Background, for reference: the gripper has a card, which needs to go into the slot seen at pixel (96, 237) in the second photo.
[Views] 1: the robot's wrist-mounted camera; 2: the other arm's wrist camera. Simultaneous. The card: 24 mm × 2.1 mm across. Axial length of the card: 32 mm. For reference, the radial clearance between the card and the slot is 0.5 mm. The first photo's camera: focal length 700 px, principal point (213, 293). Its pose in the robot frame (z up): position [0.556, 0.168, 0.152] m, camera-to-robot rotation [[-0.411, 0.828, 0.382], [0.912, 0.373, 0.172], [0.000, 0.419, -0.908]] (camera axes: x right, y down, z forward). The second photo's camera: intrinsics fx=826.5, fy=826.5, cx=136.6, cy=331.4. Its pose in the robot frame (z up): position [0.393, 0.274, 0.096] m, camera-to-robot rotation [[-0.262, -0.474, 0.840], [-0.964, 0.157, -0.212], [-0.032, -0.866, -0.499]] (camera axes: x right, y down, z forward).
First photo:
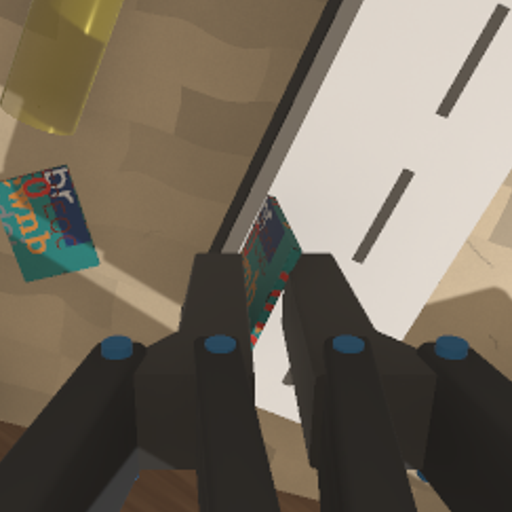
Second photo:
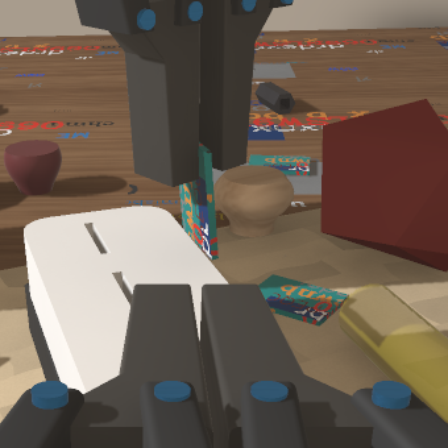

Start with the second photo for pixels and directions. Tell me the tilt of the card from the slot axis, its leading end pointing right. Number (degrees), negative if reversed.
5

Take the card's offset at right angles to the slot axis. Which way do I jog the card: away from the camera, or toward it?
away

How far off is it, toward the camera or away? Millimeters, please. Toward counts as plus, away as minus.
+13 mm

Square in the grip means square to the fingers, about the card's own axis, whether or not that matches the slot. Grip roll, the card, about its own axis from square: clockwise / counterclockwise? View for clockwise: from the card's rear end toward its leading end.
Clockwise

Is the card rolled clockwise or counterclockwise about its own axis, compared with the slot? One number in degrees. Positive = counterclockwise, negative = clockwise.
2
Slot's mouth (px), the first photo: (307, 347)
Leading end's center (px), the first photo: (250, 240)
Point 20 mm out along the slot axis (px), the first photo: (318, 389)
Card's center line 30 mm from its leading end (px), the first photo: (269, 298)
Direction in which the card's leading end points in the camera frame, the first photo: [-0.08, -0.44, 0.89]
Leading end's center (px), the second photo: (200, 243)
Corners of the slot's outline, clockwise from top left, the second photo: (83, 223), (92, 222), (110, 252), (101, 254)
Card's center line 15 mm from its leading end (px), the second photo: (196, 196)
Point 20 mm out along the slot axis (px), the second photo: (92, 176)
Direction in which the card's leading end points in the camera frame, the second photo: [0.11, 0.85, 0.52]
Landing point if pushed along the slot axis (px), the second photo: (200, 252)
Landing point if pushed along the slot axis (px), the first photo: (249, 236)
